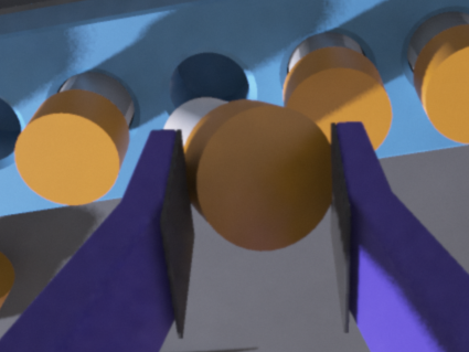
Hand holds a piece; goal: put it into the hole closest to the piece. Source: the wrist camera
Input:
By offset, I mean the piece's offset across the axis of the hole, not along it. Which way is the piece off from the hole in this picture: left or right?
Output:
right

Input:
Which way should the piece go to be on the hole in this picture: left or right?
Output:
left

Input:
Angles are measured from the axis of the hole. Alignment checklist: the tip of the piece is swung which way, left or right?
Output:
left

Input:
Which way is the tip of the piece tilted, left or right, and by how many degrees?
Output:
Left, 14 degrees

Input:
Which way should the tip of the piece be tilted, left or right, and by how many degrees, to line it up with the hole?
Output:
Right, 14 degrees

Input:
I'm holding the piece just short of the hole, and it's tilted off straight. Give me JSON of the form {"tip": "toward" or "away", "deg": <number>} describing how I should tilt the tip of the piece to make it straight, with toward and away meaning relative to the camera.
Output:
{"tip": "toward", "deg": 22}
